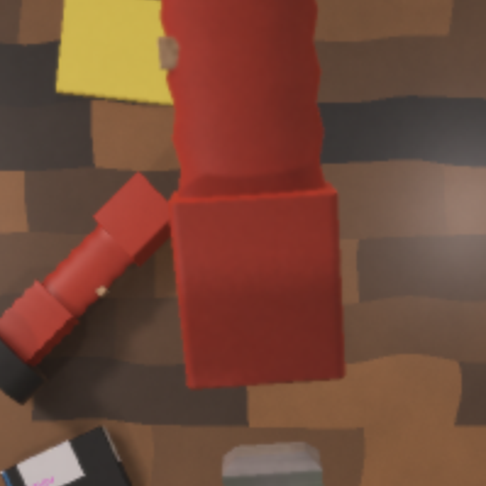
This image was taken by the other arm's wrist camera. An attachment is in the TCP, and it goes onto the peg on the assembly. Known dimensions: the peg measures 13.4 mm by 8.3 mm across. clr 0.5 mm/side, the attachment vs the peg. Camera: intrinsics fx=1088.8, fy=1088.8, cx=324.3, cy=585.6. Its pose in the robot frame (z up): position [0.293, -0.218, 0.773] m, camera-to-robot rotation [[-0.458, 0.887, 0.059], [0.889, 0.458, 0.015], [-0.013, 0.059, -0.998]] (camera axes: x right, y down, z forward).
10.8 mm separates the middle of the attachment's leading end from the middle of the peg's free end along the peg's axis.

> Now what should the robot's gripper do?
It's lined up and straight, so guide it straight on.
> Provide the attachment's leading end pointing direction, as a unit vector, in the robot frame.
[0.80, 0.46, -0.38]
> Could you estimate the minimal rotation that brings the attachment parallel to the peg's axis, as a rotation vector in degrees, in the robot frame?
[0, 0, 0]
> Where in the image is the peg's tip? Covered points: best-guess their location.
x=270, y=449
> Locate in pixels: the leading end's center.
x=265, y=370
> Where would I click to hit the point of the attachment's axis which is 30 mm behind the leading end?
x=247, y=123
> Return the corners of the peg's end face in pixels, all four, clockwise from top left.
x=236, y=446, x=303, y=441, x=305, y=451, x=235, y=456
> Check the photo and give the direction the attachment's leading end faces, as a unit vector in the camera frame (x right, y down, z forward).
[0.05, 0.90, 0.43]
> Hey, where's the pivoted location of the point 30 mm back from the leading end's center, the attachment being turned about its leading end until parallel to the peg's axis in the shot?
x=247, y=123
